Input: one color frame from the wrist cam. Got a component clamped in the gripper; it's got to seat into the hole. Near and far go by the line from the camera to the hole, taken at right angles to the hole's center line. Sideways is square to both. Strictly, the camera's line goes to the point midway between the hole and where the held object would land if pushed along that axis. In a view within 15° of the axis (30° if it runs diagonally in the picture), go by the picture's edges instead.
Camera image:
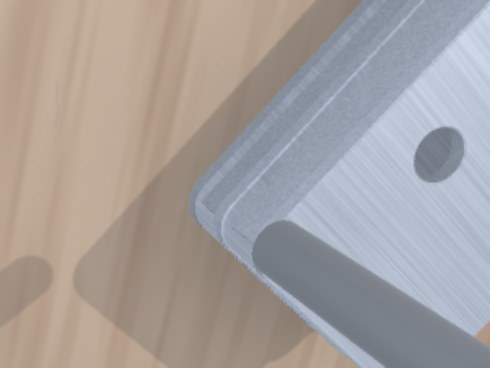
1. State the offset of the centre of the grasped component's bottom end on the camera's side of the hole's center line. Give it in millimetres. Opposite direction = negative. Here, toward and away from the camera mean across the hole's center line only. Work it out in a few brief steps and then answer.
Tip at (275, 246), hole at (440, 155)
Gap along the axis ≈ 8.9 mm
Pushed straight in, it lands at (252, 229)
Its miss has a component of 121.5 px towards the camera
Scale that way ≈ 4.54 px/mm
Offset = 121.5 / 4.54 = 26.8 mm
=> 26.8

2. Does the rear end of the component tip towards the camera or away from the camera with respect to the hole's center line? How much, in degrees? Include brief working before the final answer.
Tip at (275, 246)
30 mm back along its center line: (387, 324)
If it were straight, that would be at (373, 319)
The difference has a component of 15.1 px away from the camera
At about 5.59 px/mm, that's 15.1 / 5.59 = 2.7 mm
Its rear end leans asin(2.7 / 30) = 5° that way, so its tip points towards the camera
=> 5° away

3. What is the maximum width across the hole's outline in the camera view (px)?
59

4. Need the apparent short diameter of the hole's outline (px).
45

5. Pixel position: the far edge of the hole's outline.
(459, 167)

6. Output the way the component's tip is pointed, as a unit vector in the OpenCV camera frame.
[-0.32, -0.41, 0.86]

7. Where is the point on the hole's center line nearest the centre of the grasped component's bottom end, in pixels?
(472, 168)
